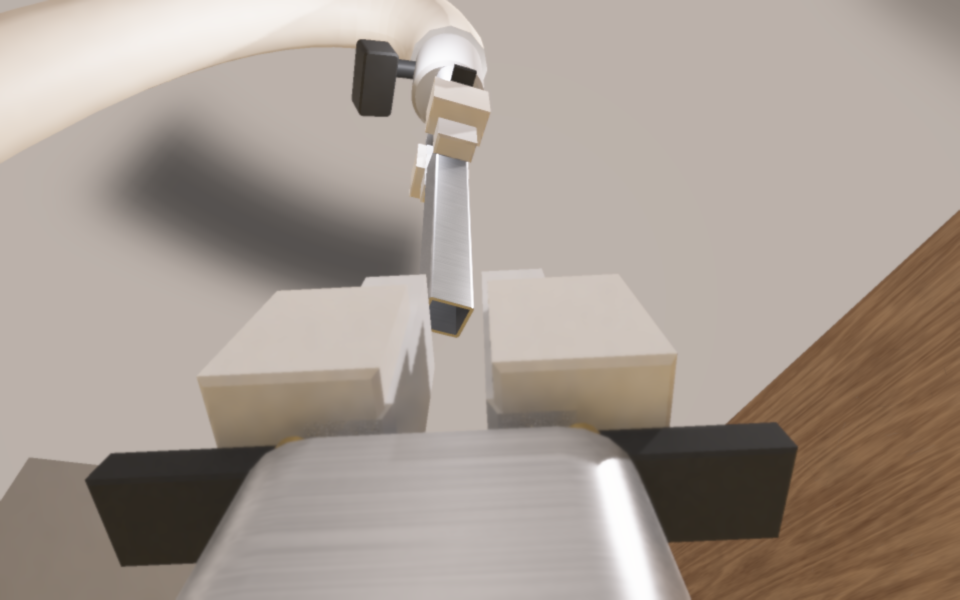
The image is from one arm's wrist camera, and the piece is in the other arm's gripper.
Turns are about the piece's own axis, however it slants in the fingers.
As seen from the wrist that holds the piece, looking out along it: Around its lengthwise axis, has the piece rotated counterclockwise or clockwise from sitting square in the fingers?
Counterclockwise
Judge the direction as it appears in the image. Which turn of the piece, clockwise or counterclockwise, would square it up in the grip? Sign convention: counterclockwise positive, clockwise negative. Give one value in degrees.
5.1
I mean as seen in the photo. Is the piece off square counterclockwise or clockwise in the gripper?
Clockwise
